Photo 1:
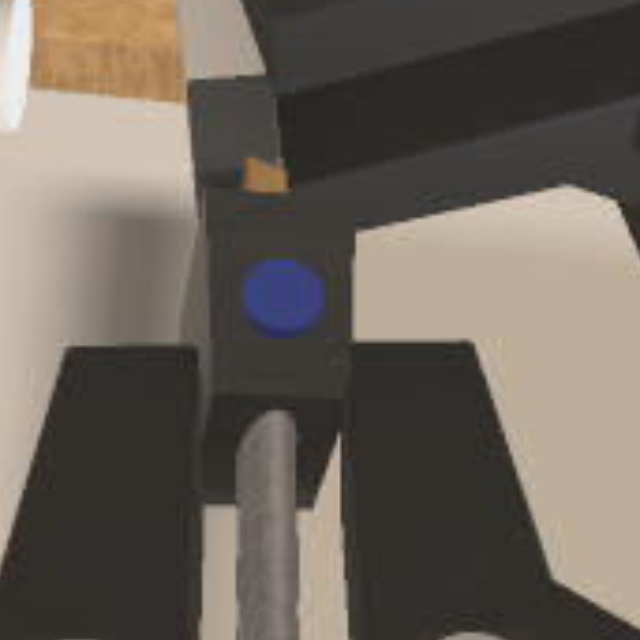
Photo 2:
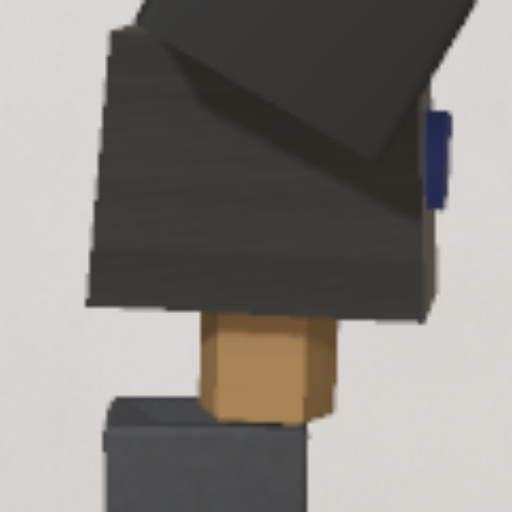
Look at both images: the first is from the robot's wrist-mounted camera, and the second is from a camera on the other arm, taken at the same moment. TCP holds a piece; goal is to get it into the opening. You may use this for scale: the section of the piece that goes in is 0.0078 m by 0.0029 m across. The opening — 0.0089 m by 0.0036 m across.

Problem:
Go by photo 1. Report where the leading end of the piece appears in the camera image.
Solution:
(261, 188)
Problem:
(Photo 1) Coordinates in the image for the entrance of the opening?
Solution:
(240, 212)
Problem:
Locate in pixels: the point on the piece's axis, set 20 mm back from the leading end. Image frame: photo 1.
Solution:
(265, 441)
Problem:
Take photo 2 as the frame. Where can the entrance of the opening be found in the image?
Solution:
(206, 411)
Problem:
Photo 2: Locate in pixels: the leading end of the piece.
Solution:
(262, 416)
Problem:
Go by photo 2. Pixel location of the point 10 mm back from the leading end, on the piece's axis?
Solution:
(268, 237)
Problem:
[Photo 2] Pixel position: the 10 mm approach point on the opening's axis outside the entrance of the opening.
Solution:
(207, 238)
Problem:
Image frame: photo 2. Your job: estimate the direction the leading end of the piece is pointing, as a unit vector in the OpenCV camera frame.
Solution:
[-0.02, 0.95, 0.31]
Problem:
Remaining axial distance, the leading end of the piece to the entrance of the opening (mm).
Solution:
0.3 mm
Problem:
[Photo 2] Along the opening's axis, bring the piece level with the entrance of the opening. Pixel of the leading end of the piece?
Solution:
(262, 421)
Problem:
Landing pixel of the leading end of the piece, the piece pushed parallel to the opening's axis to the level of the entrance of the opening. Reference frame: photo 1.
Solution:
(261, 184)
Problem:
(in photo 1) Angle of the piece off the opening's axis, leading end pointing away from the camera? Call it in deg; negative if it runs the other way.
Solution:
1
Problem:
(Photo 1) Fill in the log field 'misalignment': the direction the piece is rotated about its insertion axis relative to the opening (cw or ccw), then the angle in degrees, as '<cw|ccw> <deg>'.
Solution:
cw 8
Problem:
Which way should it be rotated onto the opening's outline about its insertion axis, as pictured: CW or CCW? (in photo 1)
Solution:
CCW
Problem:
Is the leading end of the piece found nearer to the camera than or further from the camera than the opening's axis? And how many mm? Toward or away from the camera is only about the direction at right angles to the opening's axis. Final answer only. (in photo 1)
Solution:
3.1 mm nearer
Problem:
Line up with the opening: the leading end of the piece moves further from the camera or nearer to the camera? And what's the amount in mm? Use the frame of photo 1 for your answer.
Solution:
3.1 mm further
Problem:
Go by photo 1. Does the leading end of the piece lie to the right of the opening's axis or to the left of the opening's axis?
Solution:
Right
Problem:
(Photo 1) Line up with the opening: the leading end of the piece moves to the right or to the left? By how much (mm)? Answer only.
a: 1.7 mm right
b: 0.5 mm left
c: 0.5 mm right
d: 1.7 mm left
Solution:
d
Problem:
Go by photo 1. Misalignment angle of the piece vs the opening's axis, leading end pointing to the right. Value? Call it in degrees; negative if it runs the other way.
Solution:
5
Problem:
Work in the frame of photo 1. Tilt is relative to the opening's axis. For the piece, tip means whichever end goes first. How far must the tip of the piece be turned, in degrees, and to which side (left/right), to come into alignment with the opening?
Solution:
5 degrees, left
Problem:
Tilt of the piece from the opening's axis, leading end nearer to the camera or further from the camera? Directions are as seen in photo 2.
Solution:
Nearer
